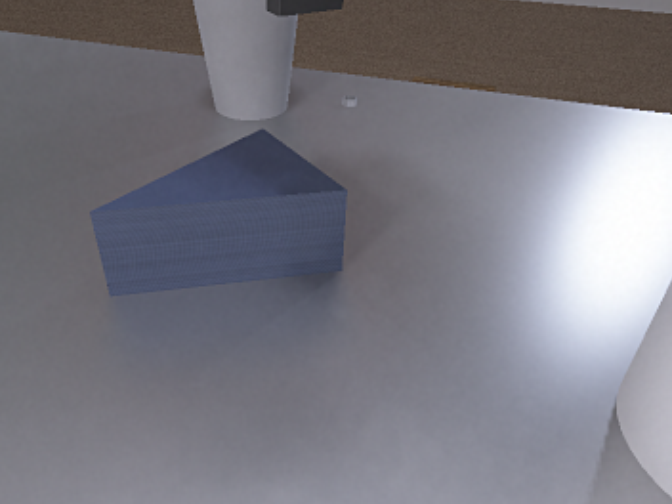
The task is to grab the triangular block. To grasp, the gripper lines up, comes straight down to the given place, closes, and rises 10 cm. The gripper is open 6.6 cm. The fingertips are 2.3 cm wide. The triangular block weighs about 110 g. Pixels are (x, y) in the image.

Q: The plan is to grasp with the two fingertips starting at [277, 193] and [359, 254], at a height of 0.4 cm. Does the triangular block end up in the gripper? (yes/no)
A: no
